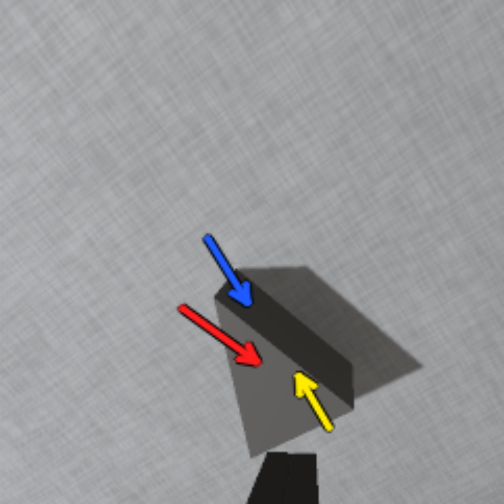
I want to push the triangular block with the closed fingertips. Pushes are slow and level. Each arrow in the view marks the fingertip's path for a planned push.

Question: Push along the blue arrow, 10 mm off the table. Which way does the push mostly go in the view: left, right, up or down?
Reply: down

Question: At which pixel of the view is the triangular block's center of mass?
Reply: [280, 368]

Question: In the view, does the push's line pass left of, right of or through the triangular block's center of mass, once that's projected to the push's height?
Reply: Through it

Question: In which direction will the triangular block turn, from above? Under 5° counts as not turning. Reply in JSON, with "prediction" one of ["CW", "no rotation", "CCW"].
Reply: {"prediction": "no rotation"}
